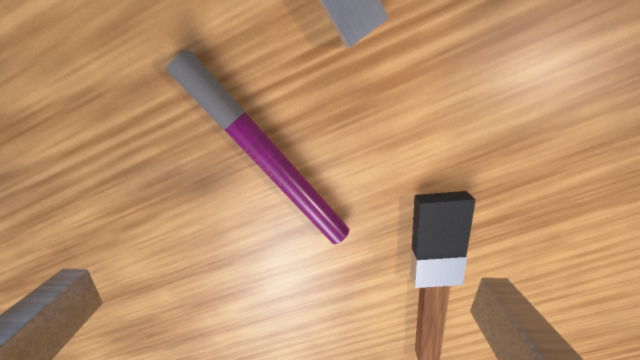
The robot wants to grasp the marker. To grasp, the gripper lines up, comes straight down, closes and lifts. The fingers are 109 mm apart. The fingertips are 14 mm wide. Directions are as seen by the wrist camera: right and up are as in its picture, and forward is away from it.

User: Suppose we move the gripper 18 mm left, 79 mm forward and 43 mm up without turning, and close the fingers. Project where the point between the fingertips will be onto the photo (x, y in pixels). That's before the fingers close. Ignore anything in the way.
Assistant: (272, 160)

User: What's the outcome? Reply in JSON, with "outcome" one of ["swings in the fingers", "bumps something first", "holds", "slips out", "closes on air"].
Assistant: {"outcome": "slips out"}
